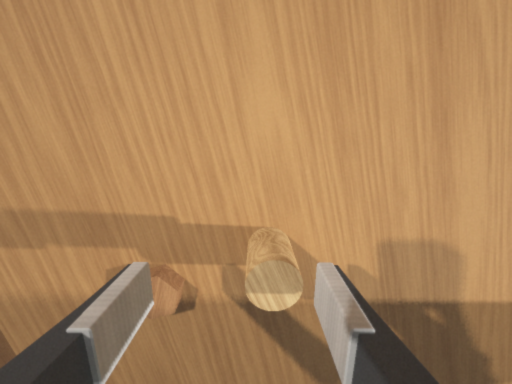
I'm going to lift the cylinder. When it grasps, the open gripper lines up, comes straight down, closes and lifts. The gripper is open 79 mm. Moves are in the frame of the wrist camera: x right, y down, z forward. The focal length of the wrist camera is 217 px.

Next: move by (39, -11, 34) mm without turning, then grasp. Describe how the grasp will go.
It's held firmly, and lifts cleanly.

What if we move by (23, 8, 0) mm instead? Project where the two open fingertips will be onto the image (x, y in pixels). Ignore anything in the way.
(198, 300) and (361, 301)

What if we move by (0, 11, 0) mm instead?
(152, 305) and (315, 306)
